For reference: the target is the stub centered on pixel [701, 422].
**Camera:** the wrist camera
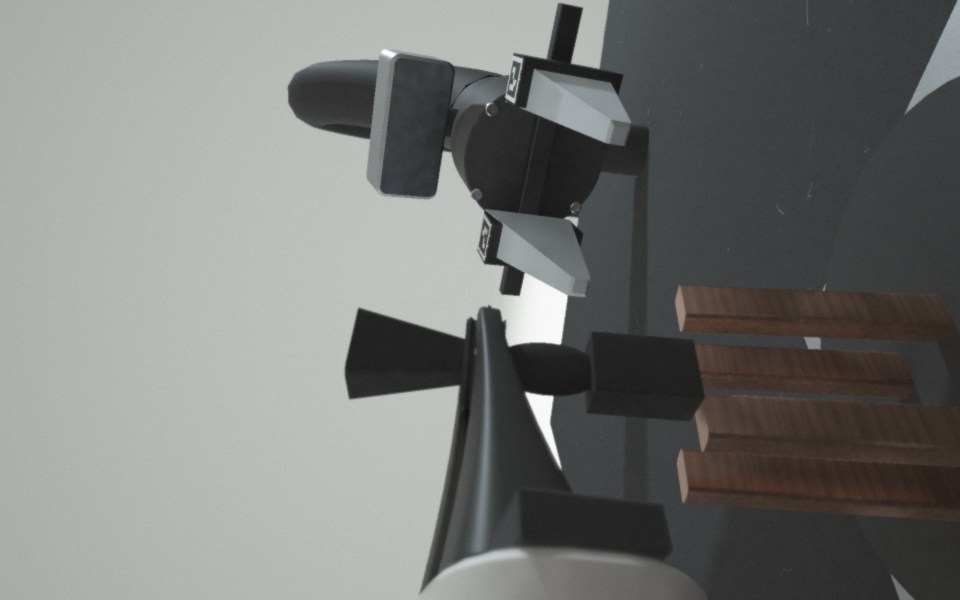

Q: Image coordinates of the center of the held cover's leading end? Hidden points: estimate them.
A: x=691, y=380
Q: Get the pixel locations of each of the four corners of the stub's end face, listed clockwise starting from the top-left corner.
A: x=700, y=390, x=709, y=436, x=702, y=454, x=694, y=409
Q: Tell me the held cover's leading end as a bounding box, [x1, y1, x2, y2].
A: [679, 337, 705, 423]
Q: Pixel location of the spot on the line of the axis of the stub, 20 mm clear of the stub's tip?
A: x=612, y=417
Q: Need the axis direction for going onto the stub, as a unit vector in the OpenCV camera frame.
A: [1.00, 0.04, -0.09]
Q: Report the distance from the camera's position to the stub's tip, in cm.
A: 15.7 cm
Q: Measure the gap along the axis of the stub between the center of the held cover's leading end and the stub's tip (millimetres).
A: 1.0
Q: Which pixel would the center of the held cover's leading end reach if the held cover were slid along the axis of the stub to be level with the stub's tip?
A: x=696, y=380
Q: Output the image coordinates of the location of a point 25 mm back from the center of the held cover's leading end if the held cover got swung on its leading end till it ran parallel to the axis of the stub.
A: x=586, y=374
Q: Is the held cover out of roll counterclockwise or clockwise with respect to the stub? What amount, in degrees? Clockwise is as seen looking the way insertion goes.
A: 6 degrees clockwise
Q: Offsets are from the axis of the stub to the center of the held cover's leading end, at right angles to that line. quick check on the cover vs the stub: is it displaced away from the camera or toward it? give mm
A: away from the camera, 4.9 mm
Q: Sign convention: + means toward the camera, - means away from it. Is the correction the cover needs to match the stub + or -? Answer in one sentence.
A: The correction is +.
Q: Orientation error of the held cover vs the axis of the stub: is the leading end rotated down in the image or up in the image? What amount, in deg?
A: 1 degree down
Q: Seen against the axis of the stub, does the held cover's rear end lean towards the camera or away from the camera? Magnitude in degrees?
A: 6 degrees towards
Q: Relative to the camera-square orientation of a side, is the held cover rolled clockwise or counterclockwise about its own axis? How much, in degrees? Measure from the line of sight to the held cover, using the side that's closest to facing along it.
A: 34 degrees counterclockwise
